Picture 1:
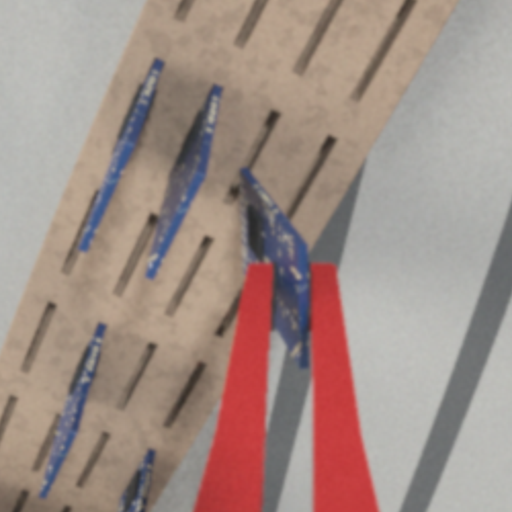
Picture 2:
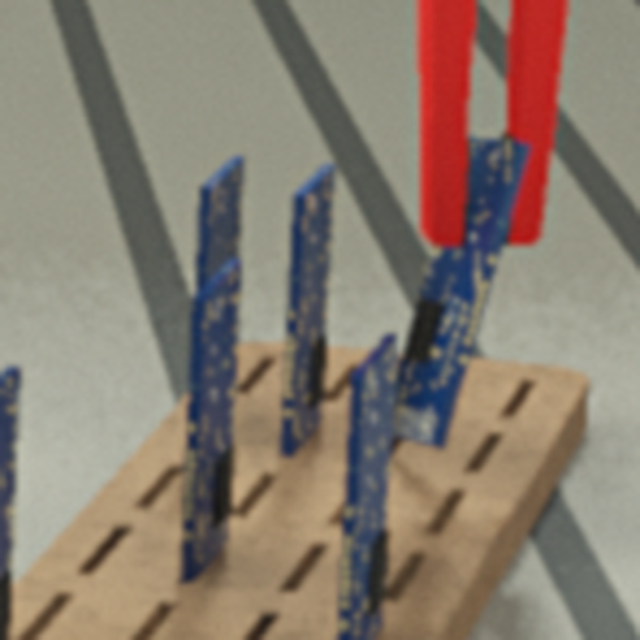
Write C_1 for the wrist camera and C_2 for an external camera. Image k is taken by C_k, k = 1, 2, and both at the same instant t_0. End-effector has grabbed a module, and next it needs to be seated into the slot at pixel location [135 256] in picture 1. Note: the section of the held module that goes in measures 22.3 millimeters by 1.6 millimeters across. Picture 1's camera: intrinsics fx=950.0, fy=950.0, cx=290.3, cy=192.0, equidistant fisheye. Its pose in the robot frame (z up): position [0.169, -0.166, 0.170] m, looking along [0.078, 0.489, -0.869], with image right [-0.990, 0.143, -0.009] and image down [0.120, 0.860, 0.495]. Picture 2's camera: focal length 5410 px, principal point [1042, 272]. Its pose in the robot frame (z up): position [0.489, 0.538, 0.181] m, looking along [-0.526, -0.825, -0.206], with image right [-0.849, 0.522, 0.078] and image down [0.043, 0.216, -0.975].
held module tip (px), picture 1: [244, 220]
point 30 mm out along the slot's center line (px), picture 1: [112, 346]
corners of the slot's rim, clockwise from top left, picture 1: [150, 211], [160, 216], [121, 297], [111, 293]
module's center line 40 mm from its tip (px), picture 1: [303, 308]
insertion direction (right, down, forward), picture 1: [0.01, -0.50, 0.87]
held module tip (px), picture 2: [410, 441]
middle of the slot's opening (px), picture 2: [254, 494]
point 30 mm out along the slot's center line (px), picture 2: [266, 260]
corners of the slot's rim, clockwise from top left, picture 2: [263, 472], [281, 473], [246, 518], [227, 516]
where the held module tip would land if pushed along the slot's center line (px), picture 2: [409, 467]
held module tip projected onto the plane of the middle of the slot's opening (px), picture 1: [245, 211]
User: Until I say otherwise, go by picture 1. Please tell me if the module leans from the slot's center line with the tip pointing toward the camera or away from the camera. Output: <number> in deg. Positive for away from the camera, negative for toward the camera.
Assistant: 13
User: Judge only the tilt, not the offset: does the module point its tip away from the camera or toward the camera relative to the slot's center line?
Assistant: away
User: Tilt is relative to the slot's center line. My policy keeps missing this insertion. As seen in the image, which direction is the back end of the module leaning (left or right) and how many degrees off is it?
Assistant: Right, 14 degrees
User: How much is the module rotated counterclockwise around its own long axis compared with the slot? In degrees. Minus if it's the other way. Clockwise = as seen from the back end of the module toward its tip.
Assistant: 26
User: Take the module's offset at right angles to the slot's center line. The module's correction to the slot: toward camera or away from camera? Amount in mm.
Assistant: Away from camera, 15.6 mm.
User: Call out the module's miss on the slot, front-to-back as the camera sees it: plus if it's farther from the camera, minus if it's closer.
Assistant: -15.6 mm
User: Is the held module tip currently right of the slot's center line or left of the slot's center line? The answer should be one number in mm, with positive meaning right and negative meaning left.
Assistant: 20.5
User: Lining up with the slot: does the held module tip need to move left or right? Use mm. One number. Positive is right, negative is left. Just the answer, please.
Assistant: -20.5
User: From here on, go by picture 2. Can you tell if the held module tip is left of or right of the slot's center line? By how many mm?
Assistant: right, 19.2 mm
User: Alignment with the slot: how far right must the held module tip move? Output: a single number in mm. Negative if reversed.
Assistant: -19.2
